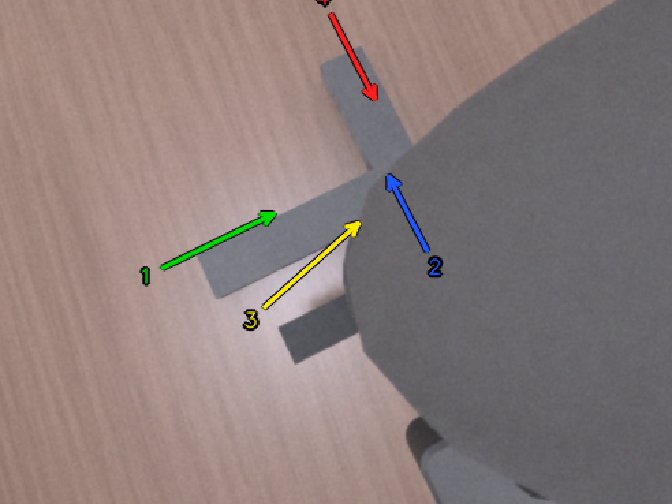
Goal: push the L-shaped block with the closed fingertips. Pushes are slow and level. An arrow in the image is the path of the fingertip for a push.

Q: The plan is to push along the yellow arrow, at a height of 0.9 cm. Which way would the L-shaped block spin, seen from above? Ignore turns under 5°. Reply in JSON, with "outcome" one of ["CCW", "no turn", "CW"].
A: {"outcome": "no turn"}
